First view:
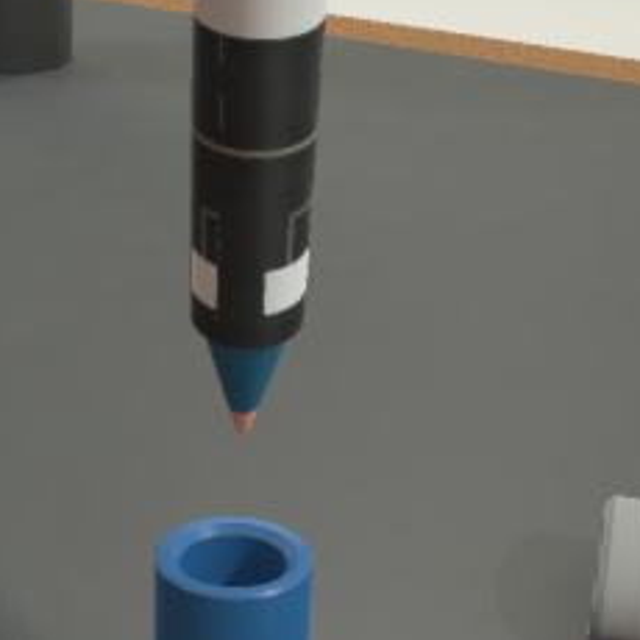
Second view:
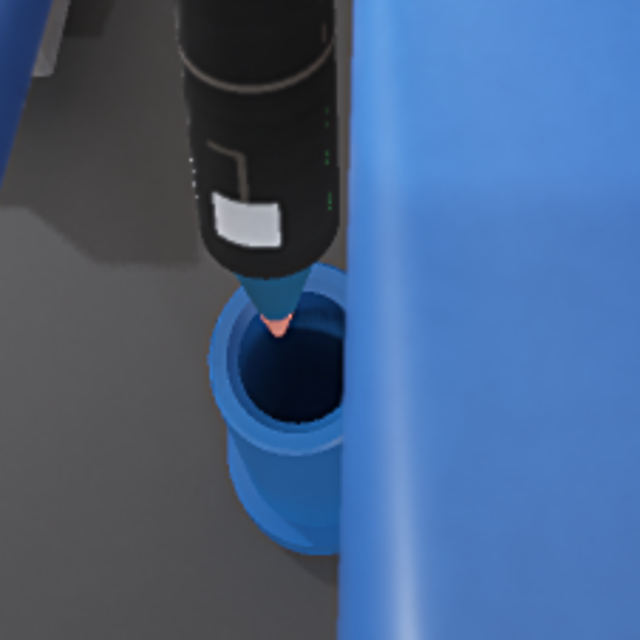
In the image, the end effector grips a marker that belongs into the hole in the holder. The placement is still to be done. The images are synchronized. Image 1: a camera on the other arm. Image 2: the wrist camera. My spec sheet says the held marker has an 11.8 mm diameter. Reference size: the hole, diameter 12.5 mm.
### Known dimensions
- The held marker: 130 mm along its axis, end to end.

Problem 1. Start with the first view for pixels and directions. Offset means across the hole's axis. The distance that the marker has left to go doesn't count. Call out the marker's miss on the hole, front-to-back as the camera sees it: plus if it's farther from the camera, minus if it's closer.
+2 mm
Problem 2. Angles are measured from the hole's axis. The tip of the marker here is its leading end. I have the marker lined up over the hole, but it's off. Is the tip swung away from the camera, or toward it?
Away from the camera.
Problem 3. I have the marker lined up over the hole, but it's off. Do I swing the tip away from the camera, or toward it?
Toward the camera.
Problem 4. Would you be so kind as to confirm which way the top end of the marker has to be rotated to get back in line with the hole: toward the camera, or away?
Away
